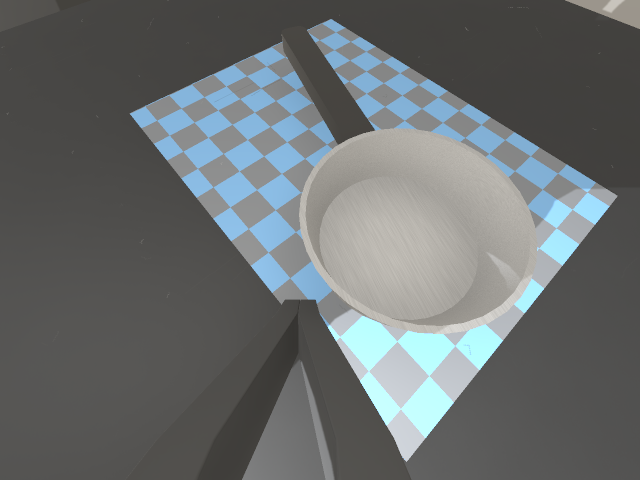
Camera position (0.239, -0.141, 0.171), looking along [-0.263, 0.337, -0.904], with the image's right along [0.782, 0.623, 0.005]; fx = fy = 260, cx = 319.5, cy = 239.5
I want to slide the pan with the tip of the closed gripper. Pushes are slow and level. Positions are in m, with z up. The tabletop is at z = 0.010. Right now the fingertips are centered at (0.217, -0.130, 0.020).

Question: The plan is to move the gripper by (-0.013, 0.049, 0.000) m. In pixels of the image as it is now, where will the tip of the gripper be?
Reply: (335, 242)

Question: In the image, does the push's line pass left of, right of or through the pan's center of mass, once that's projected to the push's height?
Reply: Left of it

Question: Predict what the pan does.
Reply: It slides, and turns clockwise by about 10° (seen from above).
